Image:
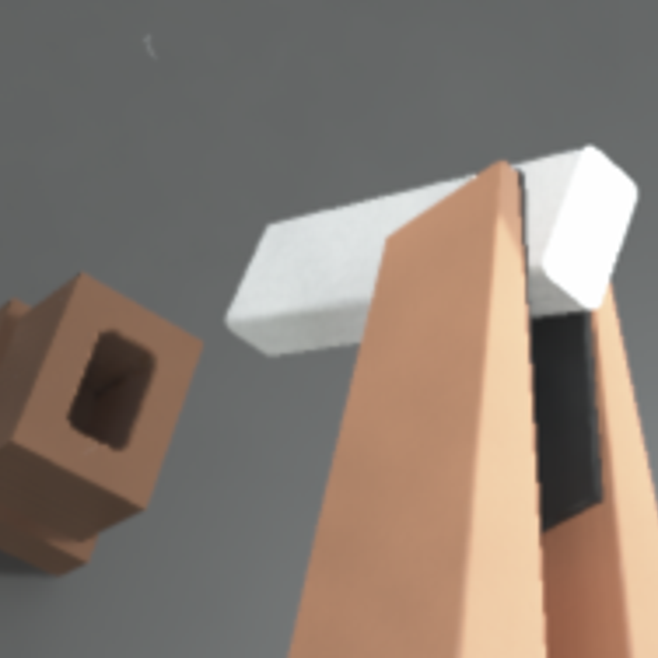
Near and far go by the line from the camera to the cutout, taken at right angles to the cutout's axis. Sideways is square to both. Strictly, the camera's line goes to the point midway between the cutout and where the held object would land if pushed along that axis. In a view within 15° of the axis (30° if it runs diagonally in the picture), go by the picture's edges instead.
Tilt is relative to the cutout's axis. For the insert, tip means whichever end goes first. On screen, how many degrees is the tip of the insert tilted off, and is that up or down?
12°, up
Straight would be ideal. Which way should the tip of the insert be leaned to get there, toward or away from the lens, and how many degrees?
Toward the lens, 6°
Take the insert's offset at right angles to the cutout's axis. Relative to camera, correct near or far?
Near
